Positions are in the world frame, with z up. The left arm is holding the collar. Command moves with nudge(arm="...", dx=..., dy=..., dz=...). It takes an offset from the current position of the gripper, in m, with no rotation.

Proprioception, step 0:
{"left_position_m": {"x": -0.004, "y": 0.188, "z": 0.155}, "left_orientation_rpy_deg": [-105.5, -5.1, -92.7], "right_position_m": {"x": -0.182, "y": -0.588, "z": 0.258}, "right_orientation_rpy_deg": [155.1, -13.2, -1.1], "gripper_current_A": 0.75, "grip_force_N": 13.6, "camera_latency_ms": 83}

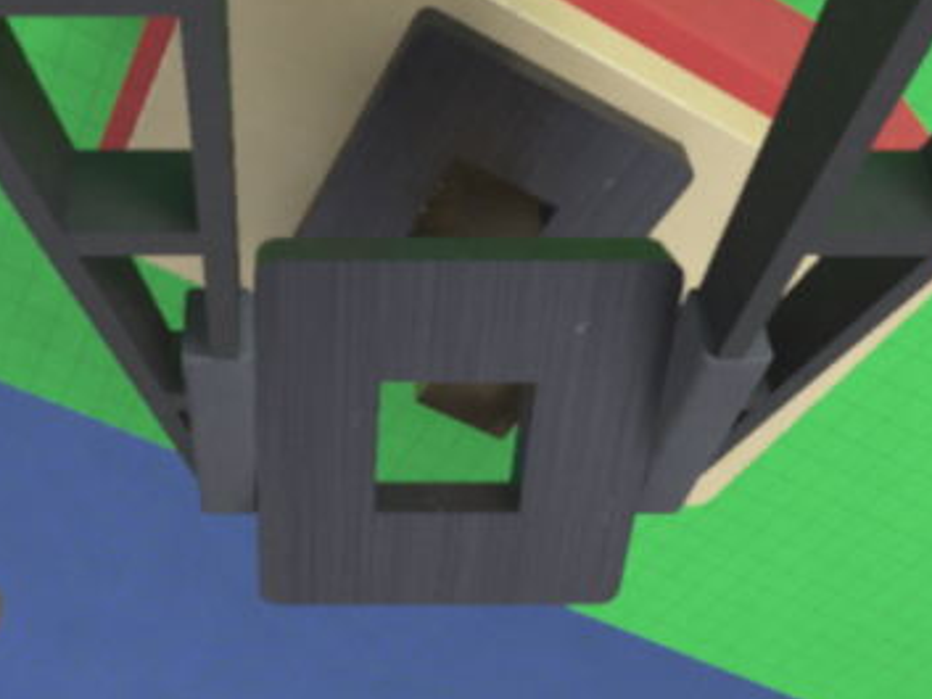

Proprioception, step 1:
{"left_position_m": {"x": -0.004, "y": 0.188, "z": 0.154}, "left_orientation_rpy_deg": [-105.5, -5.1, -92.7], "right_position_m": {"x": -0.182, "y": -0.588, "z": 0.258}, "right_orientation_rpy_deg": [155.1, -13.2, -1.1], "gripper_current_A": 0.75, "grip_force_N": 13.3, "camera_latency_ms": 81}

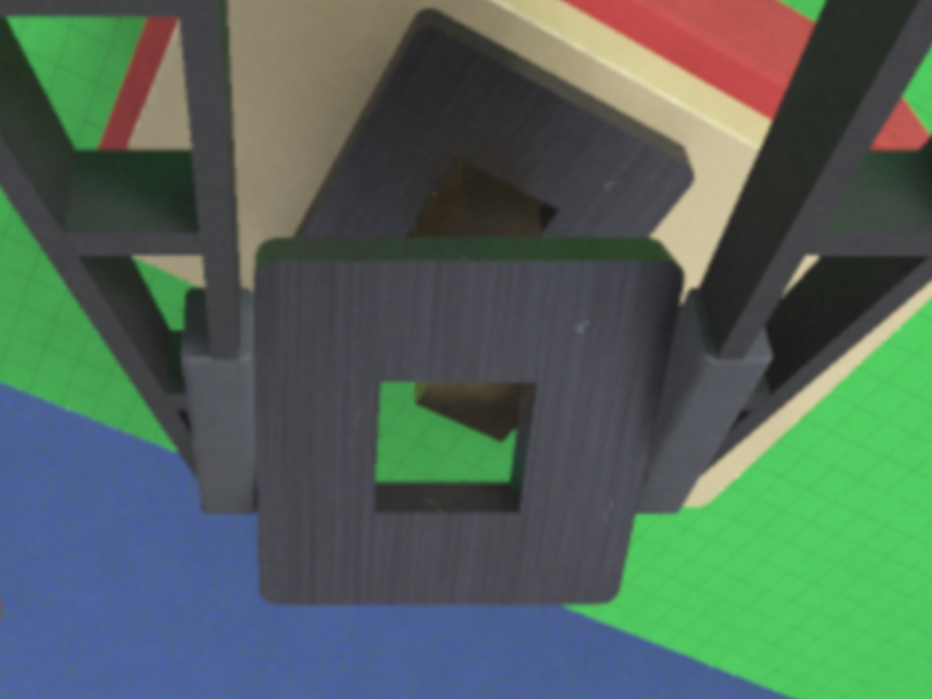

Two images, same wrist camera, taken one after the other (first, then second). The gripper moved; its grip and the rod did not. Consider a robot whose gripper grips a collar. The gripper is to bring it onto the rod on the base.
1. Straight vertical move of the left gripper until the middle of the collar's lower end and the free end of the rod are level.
nudge(arm="left", dx=0.000, dy=0.000, dz=-0.008)
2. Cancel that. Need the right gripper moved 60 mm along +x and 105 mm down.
nudge(arm="right", dx=0.060, dy=0.000, dz=-0.105)
